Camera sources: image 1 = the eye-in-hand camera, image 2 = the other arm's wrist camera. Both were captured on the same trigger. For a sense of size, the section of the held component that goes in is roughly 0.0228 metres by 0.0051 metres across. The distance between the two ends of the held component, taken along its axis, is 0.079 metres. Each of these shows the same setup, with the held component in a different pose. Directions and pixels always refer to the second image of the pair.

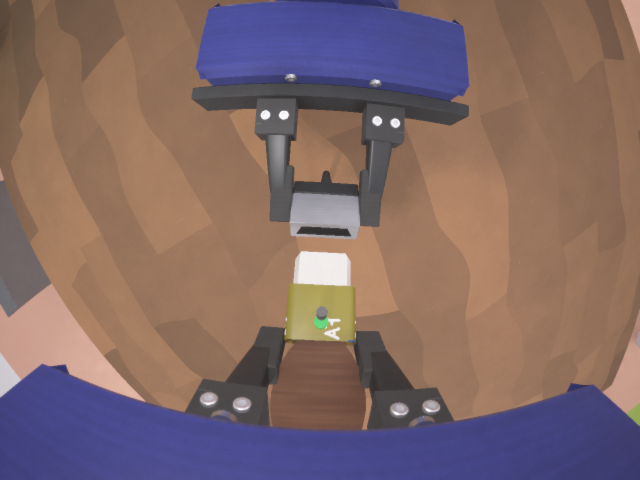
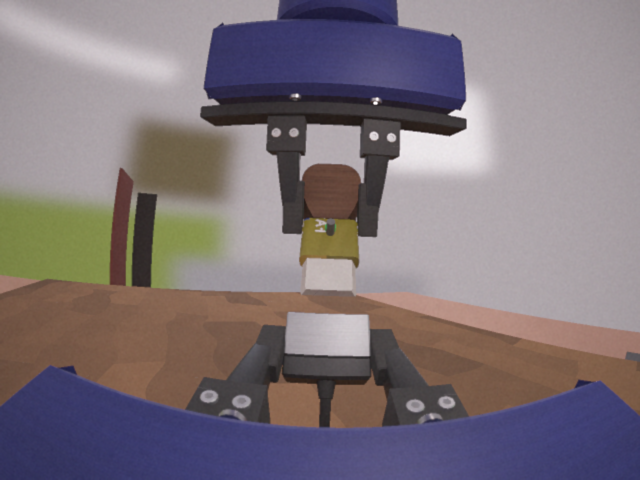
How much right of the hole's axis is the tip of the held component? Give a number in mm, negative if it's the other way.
0.0
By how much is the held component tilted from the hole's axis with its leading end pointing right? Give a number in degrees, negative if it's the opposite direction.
0
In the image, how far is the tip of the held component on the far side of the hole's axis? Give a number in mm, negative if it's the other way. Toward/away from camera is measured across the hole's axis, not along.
0.0
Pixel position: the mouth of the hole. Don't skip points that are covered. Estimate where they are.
[327, 319]
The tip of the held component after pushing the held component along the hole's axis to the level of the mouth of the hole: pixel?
[327, 319]
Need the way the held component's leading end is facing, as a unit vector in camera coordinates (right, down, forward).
[-0.03, 0.78, -0.63]

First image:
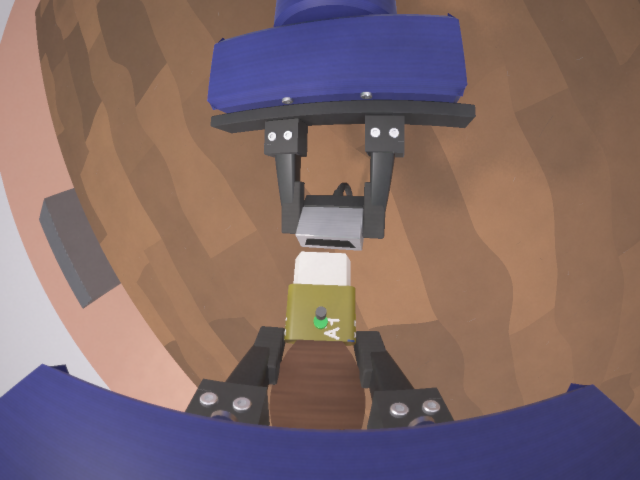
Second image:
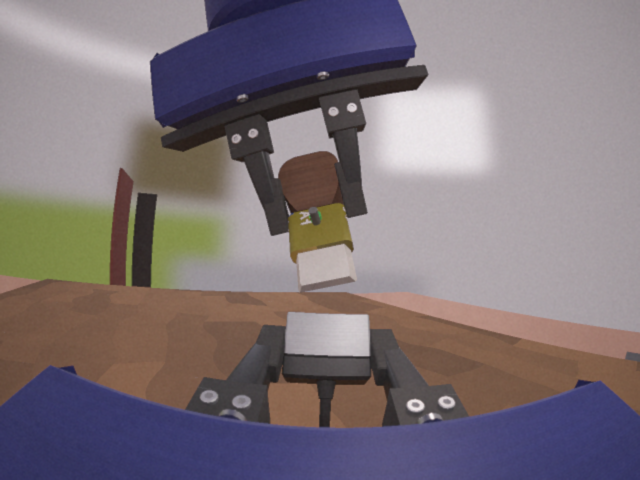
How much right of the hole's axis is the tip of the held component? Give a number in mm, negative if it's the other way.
-0.8
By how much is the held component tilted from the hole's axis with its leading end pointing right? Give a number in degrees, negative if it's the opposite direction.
8
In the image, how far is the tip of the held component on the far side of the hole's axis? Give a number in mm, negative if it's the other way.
-8.3
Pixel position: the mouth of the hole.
[327, 319]
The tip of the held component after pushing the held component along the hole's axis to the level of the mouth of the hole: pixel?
[325, 309]
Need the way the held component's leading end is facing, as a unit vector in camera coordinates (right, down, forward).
[0.12, 0.77, -0.63]
